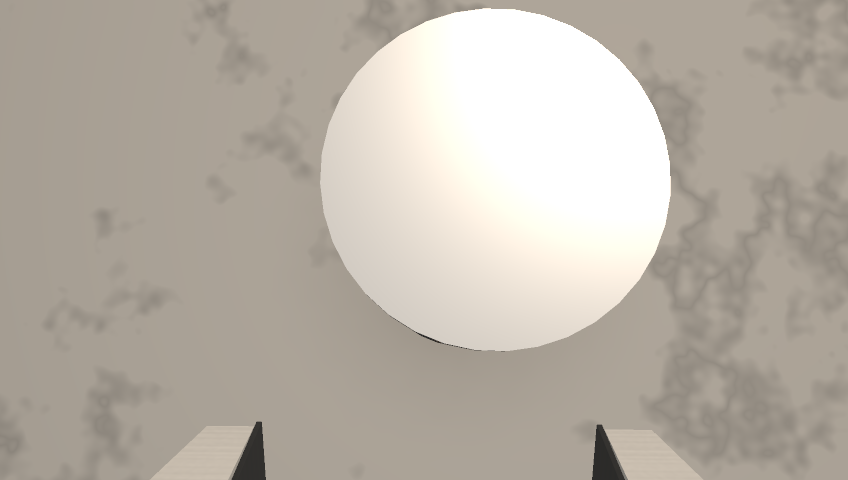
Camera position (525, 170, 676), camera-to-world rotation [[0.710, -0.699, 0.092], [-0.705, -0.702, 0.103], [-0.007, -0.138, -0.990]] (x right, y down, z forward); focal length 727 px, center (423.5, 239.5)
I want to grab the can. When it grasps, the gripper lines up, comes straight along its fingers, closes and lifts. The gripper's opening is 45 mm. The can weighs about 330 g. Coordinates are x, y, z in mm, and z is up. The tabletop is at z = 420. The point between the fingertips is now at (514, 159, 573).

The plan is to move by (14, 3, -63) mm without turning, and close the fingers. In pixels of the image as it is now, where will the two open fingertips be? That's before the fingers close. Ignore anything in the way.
(363, 355) and (563, 356)

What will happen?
It slips out as the fingers close.

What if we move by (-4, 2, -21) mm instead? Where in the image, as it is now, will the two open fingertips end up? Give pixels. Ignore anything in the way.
(267, 446) and (541, 448)

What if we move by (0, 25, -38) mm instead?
(221, 327) and (455, 329)

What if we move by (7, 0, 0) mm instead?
(301, 421) and (628, 424)

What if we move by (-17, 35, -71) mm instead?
(180, 351) and (370, 353)

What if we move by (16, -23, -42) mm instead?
(454, 450) and (688, 452)
